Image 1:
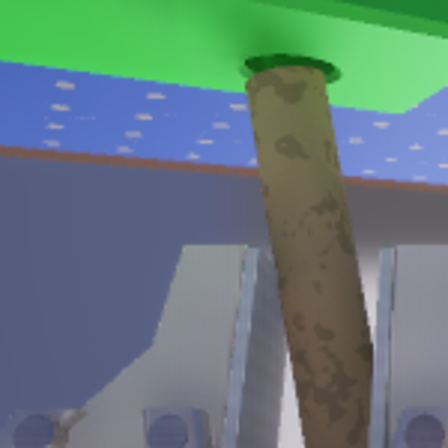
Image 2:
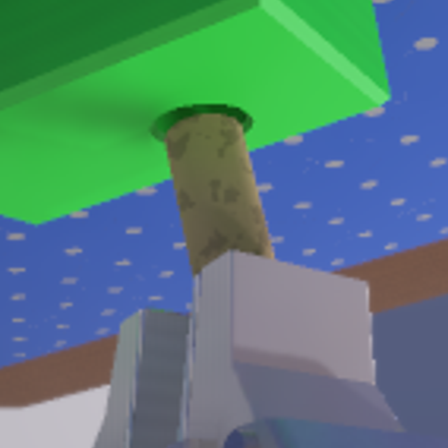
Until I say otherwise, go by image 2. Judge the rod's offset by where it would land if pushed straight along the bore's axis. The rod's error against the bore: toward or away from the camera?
Away

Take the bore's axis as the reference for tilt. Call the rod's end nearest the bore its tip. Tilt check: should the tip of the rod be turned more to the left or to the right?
right

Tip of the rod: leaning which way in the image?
Left

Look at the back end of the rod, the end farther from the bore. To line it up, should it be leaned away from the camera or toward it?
Away
